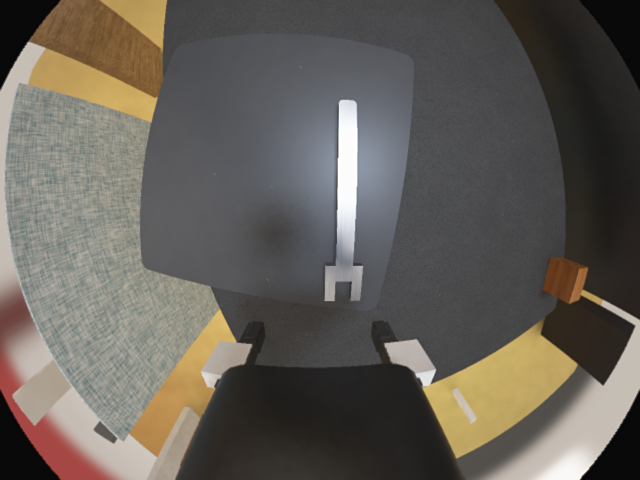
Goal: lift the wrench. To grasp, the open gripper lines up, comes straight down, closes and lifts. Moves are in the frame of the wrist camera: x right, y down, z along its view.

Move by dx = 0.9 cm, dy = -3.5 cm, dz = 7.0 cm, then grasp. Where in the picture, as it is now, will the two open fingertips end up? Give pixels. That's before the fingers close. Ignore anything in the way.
(291, 264) and (365, 263)

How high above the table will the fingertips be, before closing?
0.3 cm

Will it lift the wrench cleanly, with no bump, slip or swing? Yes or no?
Yes

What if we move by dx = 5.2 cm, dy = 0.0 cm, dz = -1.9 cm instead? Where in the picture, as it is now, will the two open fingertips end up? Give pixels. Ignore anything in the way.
(348, 344) and (454, 330)

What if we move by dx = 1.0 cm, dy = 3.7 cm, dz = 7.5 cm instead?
(294, 334) and (362, 333)
